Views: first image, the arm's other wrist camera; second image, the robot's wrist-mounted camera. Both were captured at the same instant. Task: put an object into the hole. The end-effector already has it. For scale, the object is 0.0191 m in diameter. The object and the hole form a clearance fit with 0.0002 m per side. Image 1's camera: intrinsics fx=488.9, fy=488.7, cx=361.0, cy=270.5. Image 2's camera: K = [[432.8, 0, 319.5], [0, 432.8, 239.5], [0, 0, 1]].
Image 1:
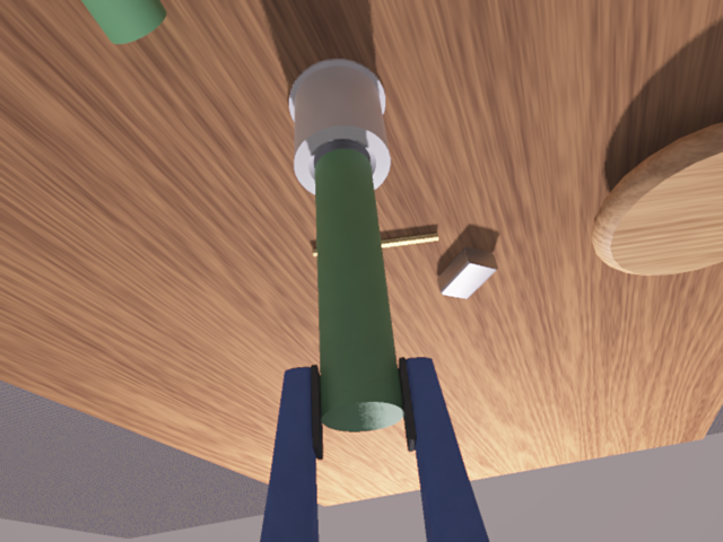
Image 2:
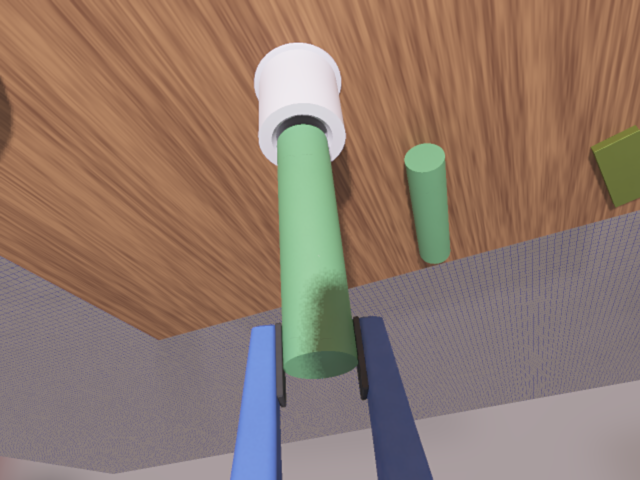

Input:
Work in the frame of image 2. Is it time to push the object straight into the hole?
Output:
Yes. It's lined up and straight, so guide it straight in.
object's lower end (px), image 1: (343, 171)
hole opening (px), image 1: (342, 165)
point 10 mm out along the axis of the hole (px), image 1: (344, 186)
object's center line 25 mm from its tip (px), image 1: (347, 227)
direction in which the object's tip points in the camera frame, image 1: [-0.08, -0.80, 0.60]
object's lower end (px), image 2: (302, 145)
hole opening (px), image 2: (302, 139)
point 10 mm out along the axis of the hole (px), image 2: (303, 158)
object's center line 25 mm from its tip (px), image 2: (306, 195)
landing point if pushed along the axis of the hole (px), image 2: (302, 140)
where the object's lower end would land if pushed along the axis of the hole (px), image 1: (342, 165)
